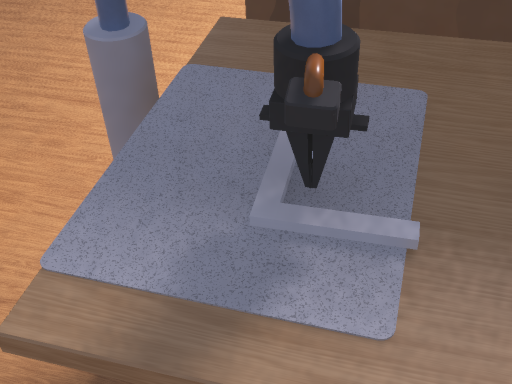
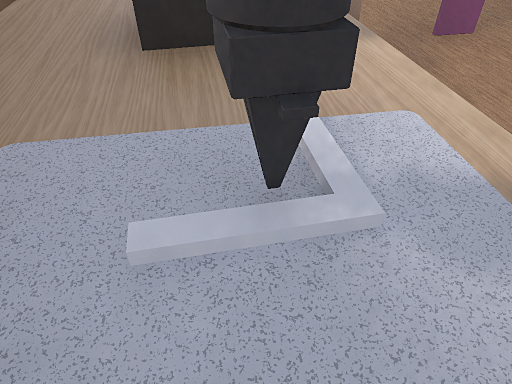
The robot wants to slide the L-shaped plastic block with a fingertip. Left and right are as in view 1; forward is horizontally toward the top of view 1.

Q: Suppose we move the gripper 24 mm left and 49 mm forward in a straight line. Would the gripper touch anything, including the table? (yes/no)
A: yes
